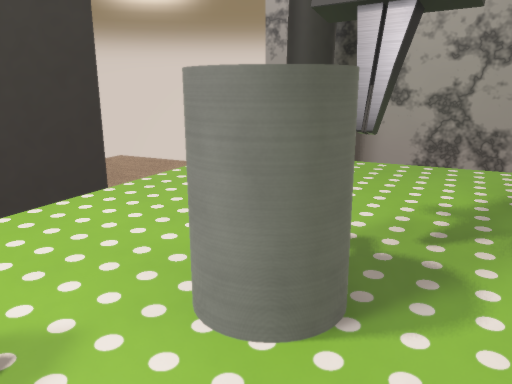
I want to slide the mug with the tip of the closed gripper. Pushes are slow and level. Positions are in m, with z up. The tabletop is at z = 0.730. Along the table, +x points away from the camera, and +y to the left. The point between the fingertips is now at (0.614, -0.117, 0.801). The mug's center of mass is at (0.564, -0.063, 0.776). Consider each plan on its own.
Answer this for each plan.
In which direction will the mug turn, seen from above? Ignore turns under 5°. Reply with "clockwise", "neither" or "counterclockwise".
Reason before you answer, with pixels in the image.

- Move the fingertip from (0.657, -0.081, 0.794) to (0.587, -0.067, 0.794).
Center of mass: (271, 200)
Path: (295, 137) to (279, 155)
The line of the push goes through the center of mass.
That leaves almost no lever to turn it.
Answer: neither

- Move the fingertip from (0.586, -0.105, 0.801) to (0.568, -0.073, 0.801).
Center of mass: (271, 200)
Path: (356, 139) to (293, 144)
Looking along the push, its line passes 0.001 m left of the center of mass.
That leaves almost no lever to turn it.
Answer: neither
